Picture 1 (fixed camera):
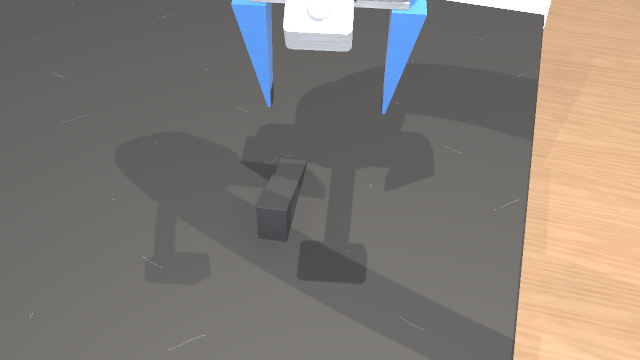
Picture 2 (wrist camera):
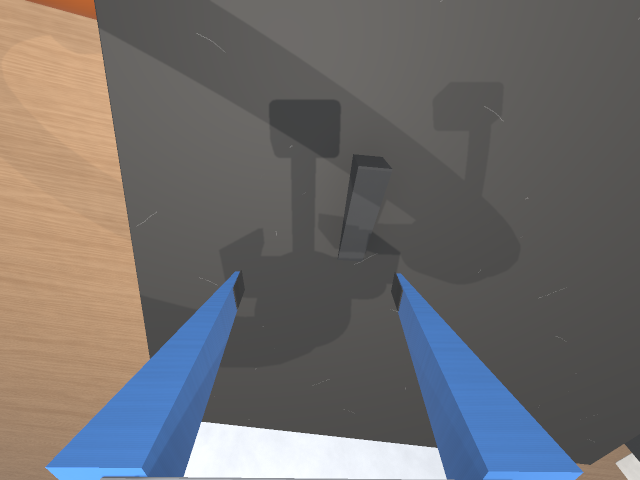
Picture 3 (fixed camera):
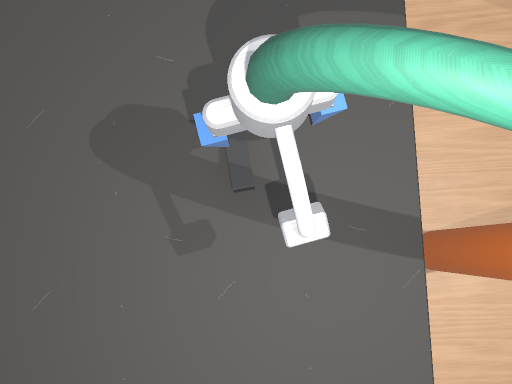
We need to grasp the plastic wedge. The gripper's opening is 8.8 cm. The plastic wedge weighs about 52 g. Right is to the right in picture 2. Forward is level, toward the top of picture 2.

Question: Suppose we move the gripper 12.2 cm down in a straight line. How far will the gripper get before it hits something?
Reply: About 8.8 cm
